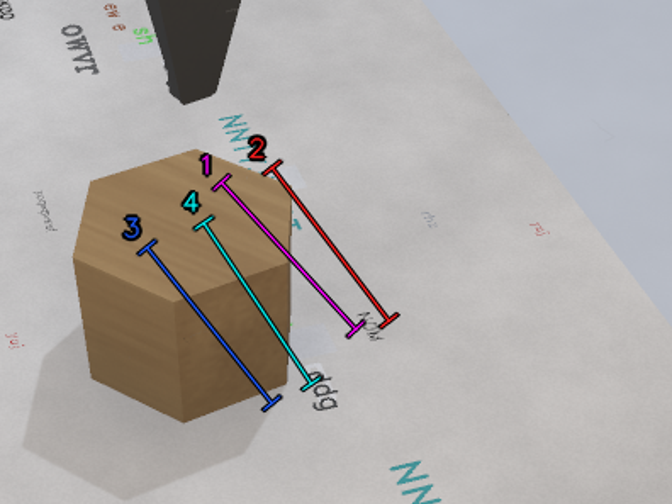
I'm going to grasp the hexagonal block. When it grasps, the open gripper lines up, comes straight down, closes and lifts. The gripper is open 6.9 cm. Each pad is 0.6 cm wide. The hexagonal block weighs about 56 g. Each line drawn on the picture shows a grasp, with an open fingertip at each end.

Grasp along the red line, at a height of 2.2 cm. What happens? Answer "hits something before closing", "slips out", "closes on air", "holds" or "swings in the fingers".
closes on air
